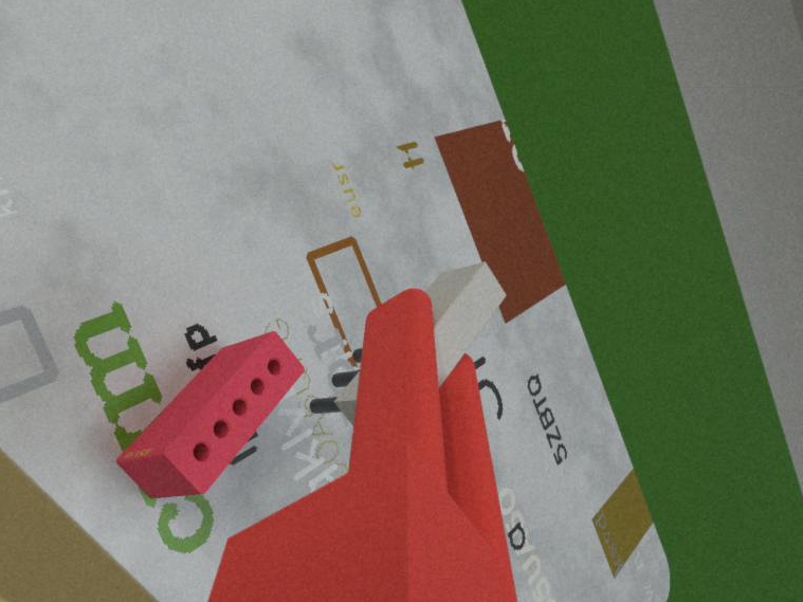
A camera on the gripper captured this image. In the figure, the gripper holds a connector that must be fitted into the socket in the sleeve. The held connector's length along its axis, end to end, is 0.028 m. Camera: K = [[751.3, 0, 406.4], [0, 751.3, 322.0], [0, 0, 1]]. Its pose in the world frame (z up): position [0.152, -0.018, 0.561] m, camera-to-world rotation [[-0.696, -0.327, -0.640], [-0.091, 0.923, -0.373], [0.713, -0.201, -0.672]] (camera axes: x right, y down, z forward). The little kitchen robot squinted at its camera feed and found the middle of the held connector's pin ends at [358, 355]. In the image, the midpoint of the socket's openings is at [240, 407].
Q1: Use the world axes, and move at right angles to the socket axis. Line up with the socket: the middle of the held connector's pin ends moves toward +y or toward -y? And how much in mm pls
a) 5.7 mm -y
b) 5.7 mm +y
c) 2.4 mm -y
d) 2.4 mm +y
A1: b
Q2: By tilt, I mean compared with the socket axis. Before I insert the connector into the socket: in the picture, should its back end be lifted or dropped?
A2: Lifted
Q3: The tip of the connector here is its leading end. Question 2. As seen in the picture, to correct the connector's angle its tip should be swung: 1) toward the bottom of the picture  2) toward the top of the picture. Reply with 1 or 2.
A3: 1
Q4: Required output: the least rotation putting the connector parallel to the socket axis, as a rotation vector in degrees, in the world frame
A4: [5, -3, 0]
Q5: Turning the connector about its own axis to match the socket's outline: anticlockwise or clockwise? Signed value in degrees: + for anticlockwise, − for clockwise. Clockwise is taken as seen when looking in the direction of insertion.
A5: 0
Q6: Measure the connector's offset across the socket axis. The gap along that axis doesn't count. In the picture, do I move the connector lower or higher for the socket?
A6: Move it lower in the picture.
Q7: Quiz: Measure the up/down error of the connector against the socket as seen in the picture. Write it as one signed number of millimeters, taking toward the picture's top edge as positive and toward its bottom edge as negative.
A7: +5.4 mm
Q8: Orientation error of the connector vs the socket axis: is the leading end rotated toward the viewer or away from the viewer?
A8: away
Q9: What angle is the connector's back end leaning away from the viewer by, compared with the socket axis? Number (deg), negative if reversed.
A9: -5
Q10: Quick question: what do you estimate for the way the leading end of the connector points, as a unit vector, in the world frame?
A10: [-0.05, -0.10, -0.99]
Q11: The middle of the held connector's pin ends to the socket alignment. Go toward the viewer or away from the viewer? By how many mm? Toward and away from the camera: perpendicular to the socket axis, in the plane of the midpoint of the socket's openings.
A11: 1.9 mm toward
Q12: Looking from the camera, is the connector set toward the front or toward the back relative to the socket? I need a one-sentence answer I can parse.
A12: It is set toward the back.
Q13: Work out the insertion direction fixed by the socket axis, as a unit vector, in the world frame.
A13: [0.00, 0.00, -1.00]
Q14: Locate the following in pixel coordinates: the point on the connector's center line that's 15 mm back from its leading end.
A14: [403, 348]
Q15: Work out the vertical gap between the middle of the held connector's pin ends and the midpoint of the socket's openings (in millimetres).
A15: 45.2
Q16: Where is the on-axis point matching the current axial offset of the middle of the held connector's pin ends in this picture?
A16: [357, 381]
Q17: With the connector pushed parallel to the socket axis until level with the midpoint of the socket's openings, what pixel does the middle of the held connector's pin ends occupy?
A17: [242, 385]
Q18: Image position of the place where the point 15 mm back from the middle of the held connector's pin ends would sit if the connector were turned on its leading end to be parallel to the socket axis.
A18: [406, 343]
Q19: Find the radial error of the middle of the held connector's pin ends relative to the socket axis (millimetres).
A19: 5.7
